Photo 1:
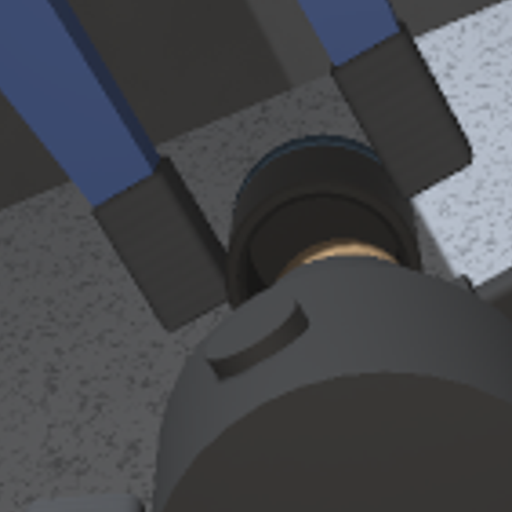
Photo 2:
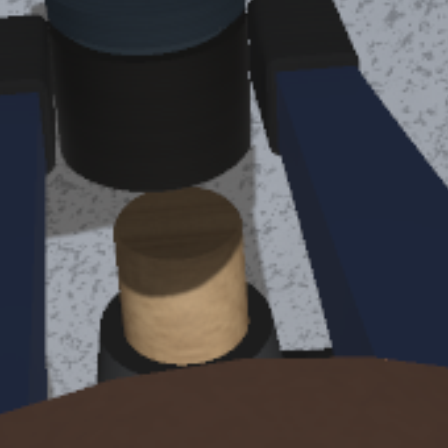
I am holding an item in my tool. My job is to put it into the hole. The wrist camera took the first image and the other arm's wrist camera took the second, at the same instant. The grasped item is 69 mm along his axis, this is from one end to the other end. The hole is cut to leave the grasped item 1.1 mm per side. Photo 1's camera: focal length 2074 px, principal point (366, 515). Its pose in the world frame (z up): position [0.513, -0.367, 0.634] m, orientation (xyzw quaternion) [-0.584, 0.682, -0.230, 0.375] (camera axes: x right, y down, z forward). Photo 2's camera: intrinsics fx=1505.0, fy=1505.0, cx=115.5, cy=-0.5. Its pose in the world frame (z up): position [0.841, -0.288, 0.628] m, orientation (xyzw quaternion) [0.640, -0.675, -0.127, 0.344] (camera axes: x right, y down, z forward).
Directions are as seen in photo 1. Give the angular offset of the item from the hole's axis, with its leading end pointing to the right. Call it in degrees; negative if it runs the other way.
-2
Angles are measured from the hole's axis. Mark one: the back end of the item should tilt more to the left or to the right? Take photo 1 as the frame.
left
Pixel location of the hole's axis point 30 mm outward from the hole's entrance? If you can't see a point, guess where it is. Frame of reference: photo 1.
(324, 365)
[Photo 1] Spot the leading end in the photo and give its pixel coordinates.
(342, 307)
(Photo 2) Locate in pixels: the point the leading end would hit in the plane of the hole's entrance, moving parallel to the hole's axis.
(171, 137)
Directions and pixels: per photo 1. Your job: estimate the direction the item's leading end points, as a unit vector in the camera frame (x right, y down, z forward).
[-0.05, -0.42, 0.91]
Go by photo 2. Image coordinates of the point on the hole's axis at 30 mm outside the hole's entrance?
(170, 343)
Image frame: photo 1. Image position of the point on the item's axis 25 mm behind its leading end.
(354, 391)
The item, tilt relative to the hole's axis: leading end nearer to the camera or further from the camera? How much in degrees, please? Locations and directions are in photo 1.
1° nearer
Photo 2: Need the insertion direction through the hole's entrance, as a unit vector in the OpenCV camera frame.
[-0.07, -0.90, -0.43]
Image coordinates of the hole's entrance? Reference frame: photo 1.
(323, 278)
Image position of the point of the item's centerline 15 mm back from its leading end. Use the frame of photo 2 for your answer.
(185, 317)
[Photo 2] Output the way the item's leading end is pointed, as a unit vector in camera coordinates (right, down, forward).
[-0.09, -0.88, -0.46]
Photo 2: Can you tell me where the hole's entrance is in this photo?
(155, 141)
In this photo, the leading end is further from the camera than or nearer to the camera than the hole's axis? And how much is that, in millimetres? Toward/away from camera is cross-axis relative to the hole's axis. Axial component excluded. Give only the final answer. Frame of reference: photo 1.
0.3 mm nearer
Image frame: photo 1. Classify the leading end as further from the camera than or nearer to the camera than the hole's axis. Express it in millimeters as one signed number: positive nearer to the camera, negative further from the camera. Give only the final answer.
0.3
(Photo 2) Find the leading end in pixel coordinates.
(177, 221)
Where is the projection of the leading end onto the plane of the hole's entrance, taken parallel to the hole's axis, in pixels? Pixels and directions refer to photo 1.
(341, 275)
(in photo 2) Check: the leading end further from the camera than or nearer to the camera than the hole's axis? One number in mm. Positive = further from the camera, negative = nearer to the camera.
0.8
